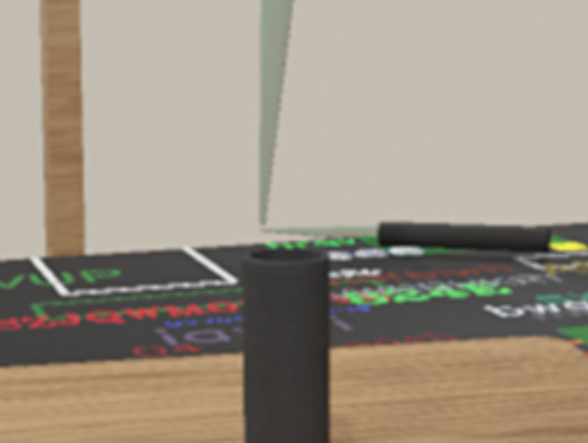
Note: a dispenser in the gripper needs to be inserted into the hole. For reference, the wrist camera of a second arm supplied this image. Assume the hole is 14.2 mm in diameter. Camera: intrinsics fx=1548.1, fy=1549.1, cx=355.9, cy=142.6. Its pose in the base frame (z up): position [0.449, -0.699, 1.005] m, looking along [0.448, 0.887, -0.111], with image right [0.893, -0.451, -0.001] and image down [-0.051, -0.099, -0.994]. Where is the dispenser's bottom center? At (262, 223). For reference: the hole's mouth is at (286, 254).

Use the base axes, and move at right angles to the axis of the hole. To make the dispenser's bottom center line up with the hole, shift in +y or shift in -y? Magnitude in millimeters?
14.6 mm -y
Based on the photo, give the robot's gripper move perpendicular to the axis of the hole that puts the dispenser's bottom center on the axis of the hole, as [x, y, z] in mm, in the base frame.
[-1.2, -14.6, 0.0]
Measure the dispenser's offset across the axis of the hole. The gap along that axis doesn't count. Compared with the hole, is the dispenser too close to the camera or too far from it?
Too far
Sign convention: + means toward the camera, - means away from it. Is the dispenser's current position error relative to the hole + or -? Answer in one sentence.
The error is -.
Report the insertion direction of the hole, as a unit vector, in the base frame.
[0.00, 0.00, -1.00]
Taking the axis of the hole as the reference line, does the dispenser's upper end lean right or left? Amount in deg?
4° right
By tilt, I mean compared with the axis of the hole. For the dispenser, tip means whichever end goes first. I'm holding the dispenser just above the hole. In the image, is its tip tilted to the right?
No
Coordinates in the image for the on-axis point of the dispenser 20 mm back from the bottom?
(268, 126)
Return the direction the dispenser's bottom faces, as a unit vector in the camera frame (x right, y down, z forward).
[-0.07, 0.99, 0.11]
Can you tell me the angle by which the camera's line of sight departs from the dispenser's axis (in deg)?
80
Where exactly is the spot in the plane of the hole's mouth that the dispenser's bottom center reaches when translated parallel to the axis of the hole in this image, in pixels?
(262, 242)
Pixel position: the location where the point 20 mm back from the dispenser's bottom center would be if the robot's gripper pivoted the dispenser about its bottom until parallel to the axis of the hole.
(261, 126)
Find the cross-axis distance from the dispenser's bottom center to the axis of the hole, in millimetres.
14.6
